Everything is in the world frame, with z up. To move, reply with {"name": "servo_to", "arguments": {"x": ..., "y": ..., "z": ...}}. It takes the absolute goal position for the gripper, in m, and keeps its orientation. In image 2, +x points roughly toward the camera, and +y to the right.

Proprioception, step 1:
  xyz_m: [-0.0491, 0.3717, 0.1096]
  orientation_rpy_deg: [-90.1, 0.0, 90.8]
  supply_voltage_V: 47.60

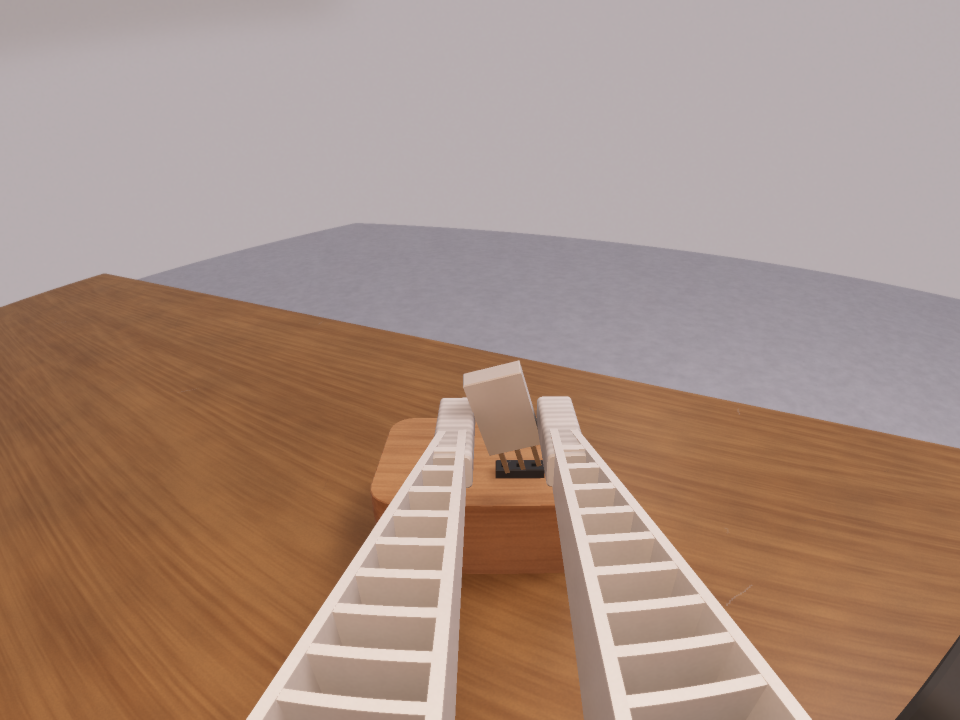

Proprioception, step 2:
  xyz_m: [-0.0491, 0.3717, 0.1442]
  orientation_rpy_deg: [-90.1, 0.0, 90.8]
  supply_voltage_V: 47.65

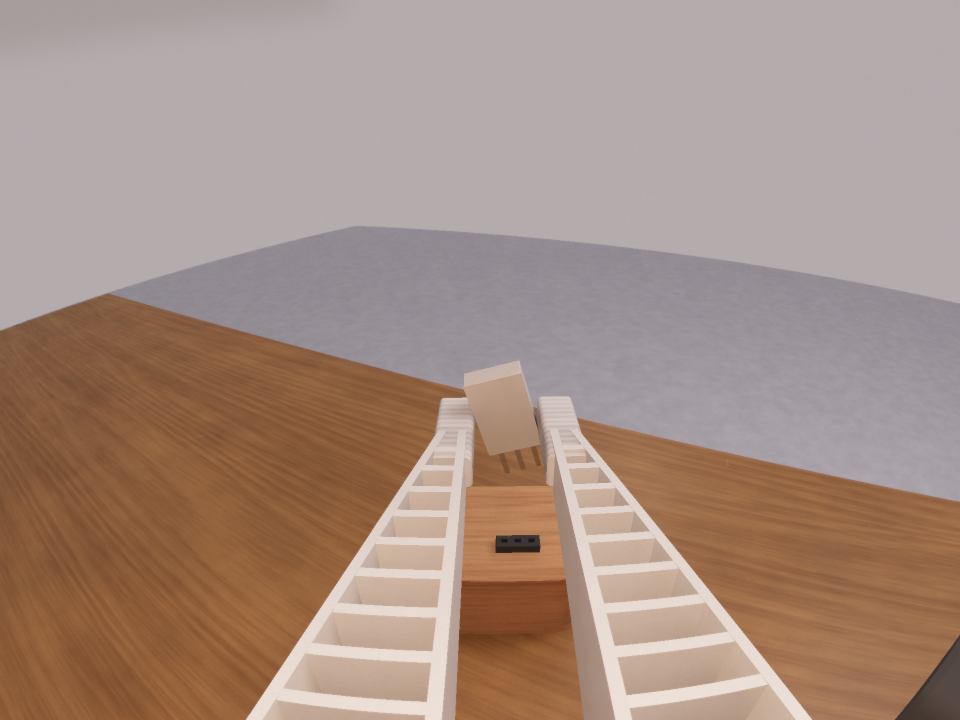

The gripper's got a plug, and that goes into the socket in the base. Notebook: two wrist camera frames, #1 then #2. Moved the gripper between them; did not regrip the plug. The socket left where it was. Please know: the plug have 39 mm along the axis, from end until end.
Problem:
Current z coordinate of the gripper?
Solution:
0.1442
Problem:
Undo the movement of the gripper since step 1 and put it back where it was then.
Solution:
{"name": "servo_to", "arguments": {"x": -0.0491, "y": 0.3717, "z": 0.1096}}
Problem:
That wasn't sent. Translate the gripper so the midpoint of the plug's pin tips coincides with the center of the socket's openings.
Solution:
{"name": "servo_to", "arguments": {"x": -0.0606, "y": 0.3711, "z": 0.1032}}
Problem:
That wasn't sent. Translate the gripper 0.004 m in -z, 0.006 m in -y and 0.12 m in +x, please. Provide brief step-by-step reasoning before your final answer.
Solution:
Now at [-0.0491, 0.3717, 0.1442]
Move by [0.1200, -0.0060, -0.0040]
x: -0.0491 + 0.1200 = 0.0709
y: 0.3717 - 0.0060 = 0.3657
z: 0.1442 - 0.0040 = 0.1402
=> {"name": "servo_to", "arguments": {"x": 0.0709, "y": 0.3657, "z": 0.1402}}
